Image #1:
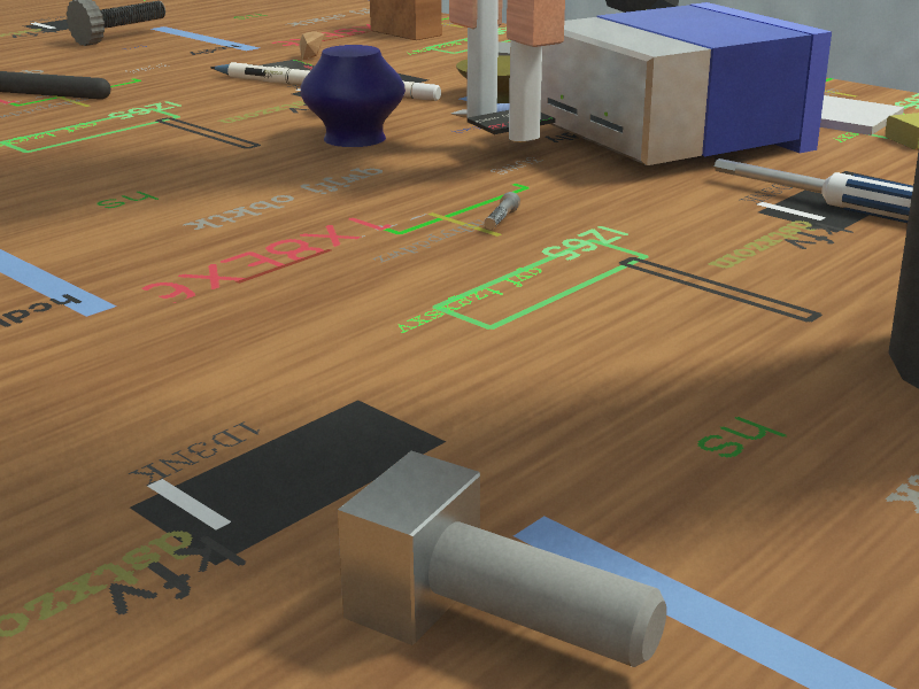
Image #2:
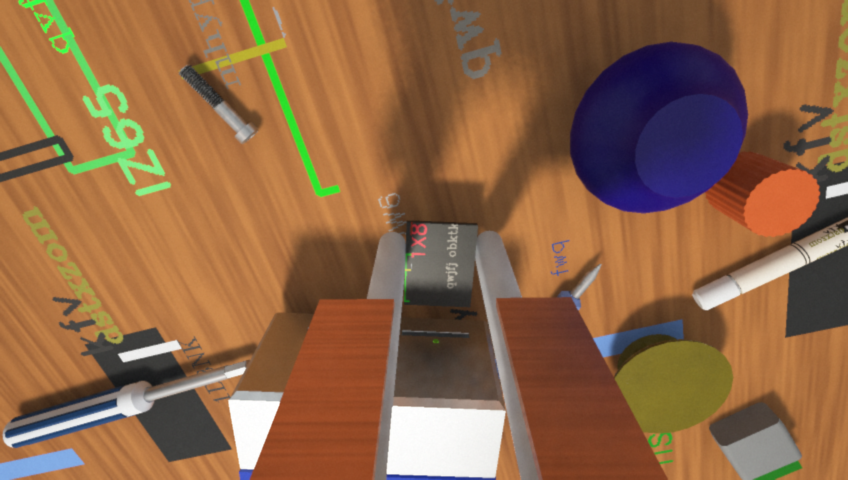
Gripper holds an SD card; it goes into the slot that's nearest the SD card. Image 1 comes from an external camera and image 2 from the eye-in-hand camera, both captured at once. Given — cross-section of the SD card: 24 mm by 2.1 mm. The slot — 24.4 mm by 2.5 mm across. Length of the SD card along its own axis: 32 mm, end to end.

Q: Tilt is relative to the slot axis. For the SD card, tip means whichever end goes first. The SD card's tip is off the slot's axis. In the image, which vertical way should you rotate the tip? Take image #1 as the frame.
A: Down
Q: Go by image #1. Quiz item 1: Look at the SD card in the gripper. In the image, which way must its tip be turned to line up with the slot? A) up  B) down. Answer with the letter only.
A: B
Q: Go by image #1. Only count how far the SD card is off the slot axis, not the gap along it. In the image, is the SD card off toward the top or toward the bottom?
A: Bottom
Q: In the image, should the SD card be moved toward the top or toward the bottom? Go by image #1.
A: Top
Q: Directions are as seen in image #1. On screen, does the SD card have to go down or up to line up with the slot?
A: Up
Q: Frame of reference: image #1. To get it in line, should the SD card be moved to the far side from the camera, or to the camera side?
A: To the camera side, 1 mm.
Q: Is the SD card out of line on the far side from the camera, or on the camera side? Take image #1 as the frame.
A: On the far side from the camera, 1 mm.
